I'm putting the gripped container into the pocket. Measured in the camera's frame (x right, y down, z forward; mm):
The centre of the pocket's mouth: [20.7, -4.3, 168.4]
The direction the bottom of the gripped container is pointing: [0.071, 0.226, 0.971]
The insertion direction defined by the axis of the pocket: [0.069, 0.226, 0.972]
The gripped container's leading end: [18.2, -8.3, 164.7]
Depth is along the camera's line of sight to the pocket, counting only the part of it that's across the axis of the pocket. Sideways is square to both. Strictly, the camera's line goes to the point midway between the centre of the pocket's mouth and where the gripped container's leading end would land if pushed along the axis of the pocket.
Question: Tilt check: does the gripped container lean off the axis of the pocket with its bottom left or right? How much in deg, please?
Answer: 0°
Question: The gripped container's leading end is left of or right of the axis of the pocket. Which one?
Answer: left
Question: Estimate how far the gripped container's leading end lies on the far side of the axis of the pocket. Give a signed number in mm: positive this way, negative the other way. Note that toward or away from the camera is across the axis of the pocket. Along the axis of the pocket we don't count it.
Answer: 2.6
